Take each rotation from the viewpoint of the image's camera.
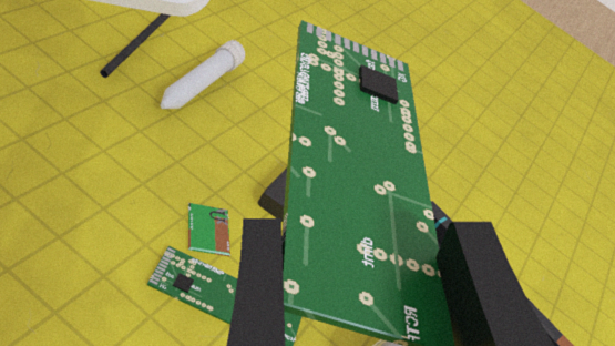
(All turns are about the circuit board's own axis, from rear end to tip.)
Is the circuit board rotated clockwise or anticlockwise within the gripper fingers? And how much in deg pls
clockwise, 20 degrees
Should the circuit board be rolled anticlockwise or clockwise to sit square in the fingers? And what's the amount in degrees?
anticlockwise, 20 degrees
